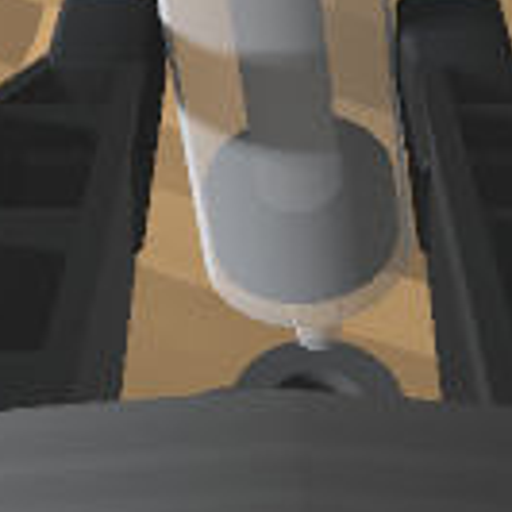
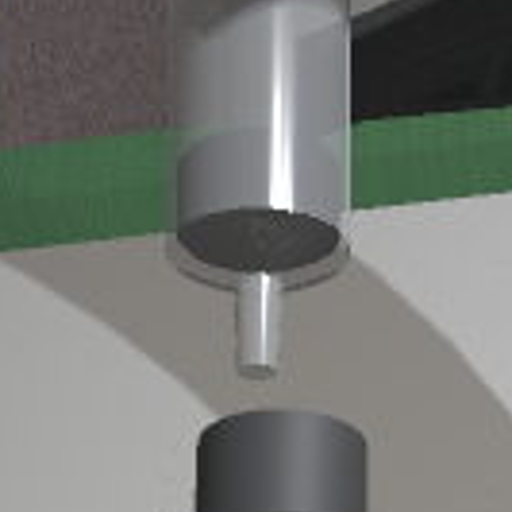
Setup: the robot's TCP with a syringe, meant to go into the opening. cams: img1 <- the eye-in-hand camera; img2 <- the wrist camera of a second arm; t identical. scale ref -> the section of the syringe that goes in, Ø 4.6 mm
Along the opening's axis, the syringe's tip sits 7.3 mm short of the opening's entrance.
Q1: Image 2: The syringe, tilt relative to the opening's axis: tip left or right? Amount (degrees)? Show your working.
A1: Tip at [257, 372]
30 mm back along its center line: [260, 58]
If it were straight, that would be at [267, 77]
The difference has a component of 8.0 px left
At about 10.7 px/mm, that's 8.0 / 10.7 = 0.7 mm
Its back end leans asin(0.7 / 30) = 1° that way, so its tip points right
=> 1° right
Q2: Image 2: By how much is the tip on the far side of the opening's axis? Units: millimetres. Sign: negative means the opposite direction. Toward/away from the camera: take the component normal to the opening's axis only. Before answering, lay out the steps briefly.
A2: Image 2: tip at [257, 372], opening at [282, 448]
Image 1: tip at [319, 333], opening at [317, 409]
Let g be the gap along the axis, d the offset away from image 2's camera, and s the offset to the right in image 2
s ≈ -2.4 mm
In image 2 it looks 6.6 mm out along the axis: 0.91 g - 0.42 d = 6.6
In image 1 it looks 0.1 mm across the axis (right is positive): 1.0 d + 0.04 s = 0.1
Solving: g = 7.3 mm, d = 0.2 mm
=> 0.2
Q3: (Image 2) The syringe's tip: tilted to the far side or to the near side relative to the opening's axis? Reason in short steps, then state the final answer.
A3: Tip at [257, 372]
30 mm back along its center line: [260, 58]
If it were straight, that would be at [267, 77]
The difference has a component of 20.8 px to the near side
At about 7.25 px/mm, that's 20.8 / 7.25 = 2.9 mm
Its back end leans asin(2.9 / 30) = 6° that way, so its tip points to the far side
=> Far side
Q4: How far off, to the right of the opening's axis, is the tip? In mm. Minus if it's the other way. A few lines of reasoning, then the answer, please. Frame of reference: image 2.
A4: Tip at [257, 372], opening at [282, 448]
Gap along the axis ≈ 7.3 mm
Pushed straight in, it lands at [255, 448]
Its miss has a component of 27.3 px left
Scale that way ≈ 11.2 px/mm
Offset = 27.3 / 11.2 = 2.4 mm
=> -2.4
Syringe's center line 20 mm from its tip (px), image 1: [297, 171]
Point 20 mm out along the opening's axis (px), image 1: [319, 259]
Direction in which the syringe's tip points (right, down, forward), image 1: [0.10, 0.73, 0.67]
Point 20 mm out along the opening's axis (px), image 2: [288, 244]
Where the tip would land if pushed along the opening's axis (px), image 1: [318, 386]
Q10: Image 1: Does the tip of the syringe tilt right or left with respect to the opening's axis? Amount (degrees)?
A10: 6° right
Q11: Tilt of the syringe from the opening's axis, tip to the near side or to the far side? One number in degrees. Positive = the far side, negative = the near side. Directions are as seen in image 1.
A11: -1
